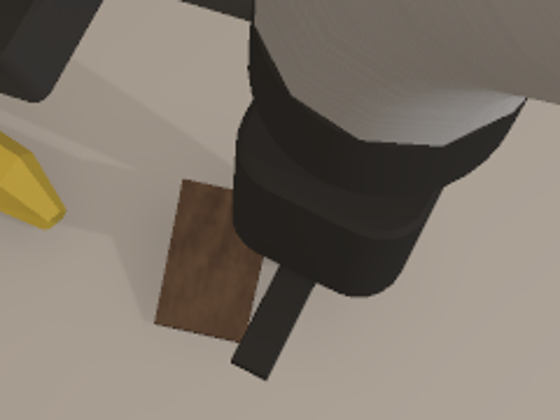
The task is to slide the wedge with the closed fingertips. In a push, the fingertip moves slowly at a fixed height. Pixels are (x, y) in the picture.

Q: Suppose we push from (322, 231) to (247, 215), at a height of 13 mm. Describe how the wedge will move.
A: It slides, and turns counterclockwise by about 25° (seen from above).

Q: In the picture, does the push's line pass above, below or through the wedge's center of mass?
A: Above it

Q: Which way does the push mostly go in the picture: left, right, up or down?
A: left
